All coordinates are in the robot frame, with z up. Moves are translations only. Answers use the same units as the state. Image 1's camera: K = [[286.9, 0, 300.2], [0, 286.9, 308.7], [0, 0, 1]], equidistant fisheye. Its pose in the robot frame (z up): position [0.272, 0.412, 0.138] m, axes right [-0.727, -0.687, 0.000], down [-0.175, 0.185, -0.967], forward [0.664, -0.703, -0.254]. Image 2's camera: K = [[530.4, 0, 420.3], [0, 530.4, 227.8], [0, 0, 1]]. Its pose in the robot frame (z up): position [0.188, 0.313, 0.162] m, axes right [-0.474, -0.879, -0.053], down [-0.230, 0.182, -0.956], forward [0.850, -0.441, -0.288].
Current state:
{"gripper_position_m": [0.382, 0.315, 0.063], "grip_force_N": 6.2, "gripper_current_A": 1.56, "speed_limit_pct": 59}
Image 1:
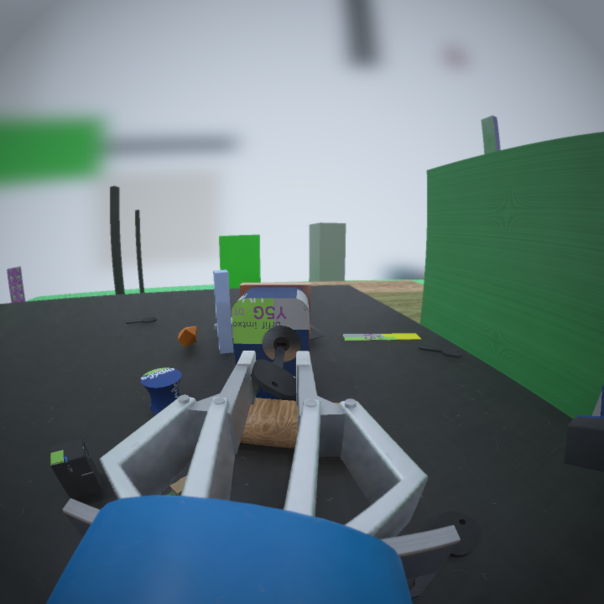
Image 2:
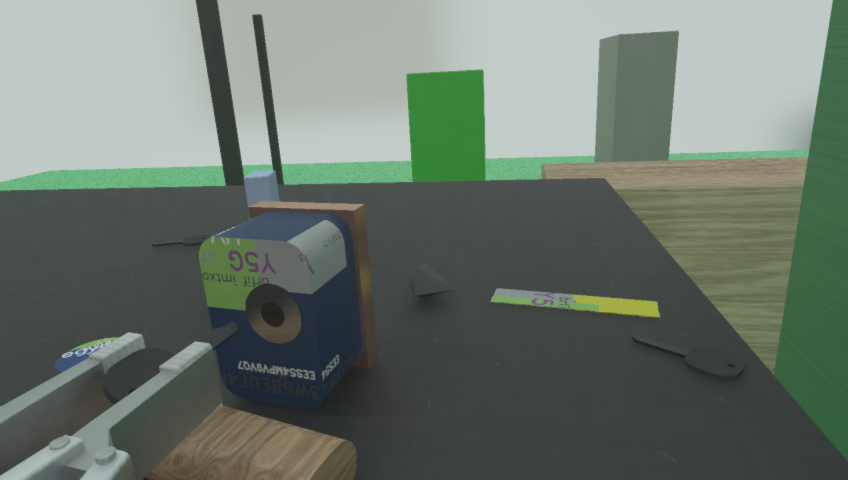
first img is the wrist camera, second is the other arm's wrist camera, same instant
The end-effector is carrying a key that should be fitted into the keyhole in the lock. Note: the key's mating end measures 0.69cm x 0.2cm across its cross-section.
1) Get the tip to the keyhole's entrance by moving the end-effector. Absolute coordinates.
[0.402, 0.295, 0.054]
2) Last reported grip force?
6.2 N
